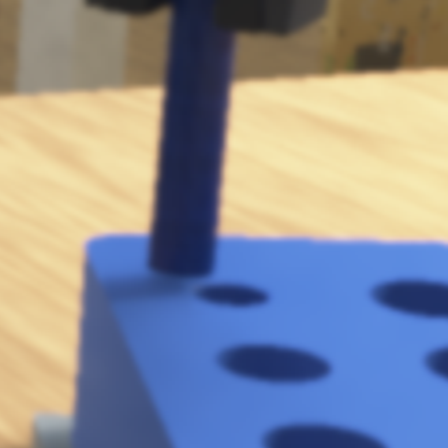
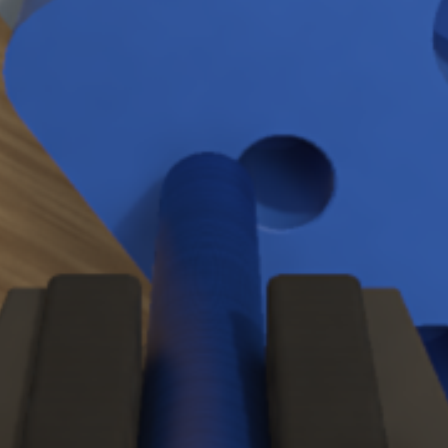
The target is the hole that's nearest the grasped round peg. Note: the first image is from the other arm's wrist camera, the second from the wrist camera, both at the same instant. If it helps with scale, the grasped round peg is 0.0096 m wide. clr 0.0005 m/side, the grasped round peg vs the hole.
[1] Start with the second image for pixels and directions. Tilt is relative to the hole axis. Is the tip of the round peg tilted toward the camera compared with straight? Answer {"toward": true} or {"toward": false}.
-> {"toward": false}
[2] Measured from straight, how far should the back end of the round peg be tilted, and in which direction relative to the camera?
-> 4°, away from the camera
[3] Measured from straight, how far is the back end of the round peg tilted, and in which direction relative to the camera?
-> 4°, toward the camera
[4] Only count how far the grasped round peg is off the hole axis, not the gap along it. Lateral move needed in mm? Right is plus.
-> 7.7 mm
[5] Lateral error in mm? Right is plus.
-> -7.7 mm
